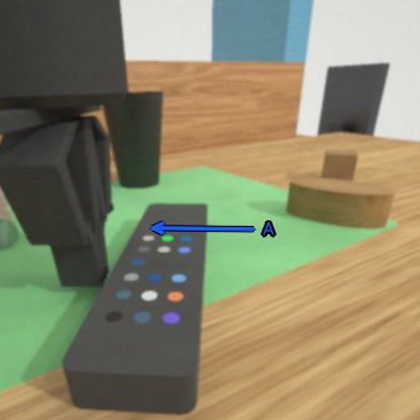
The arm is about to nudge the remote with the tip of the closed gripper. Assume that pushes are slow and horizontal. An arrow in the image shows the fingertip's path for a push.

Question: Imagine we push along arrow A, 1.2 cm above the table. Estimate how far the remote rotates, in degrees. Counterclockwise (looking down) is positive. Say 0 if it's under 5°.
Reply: 27
